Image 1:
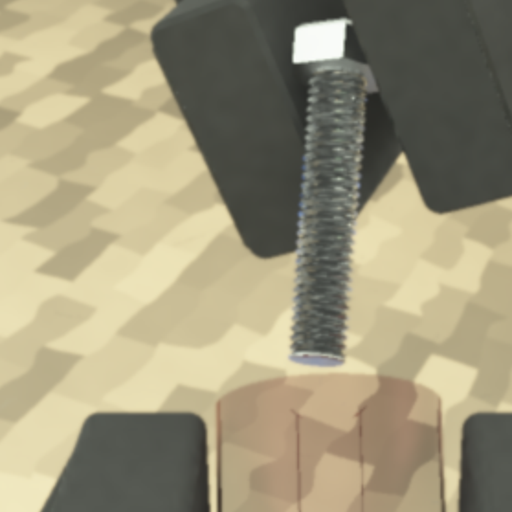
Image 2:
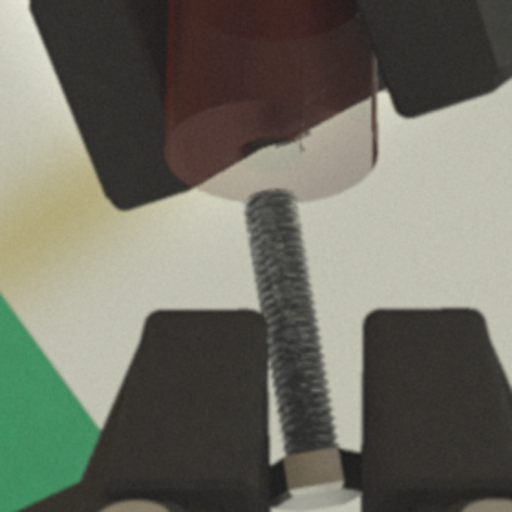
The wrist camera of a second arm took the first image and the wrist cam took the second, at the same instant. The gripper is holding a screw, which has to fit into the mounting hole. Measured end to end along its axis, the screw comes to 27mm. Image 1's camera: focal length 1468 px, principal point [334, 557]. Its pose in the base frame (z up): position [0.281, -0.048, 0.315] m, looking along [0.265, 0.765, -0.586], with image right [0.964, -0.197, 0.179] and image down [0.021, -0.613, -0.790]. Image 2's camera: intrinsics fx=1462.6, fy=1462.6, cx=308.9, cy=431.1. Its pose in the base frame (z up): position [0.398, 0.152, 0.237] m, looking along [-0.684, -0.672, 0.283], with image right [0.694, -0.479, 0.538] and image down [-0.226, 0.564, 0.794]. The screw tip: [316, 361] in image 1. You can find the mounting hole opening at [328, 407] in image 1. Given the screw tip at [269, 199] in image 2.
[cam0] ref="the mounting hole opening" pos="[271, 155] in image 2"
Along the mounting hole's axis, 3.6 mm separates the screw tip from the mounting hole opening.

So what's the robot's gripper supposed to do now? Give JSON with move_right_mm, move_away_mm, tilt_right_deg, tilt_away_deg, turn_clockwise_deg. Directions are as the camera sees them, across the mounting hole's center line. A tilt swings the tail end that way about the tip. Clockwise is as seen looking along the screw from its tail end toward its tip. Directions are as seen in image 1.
{"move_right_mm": 0.9, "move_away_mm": 1.0, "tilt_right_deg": -6, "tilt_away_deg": 8, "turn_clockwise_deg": 0}
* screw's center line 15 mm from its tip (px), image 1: [330, 184]
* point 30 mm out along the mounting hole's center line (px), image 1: [319, 74]
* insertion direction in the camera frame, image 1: [0.03, 0.98, -0.18]
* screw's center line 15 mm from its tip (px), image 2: [296, 360]
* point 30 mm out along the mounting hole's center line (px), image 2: [269, 482]
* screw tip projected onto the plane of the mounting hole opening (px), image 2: [269, 163]
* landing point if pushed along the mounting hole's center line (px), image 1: [317, 403]
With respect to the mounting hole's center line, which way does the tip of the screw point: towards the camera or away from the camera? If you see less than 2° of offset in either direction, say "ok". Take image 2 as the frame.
towards
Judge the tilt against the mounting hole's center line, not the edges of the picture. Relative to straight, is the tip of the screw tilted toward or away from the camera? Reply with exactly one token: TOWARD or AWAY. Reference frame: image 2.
TOWARD
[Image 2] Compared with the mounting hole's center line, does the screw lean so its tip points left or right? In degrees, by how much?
9° left
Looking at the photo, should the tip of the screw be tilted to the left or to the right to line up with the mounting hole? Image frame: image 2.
To the right.
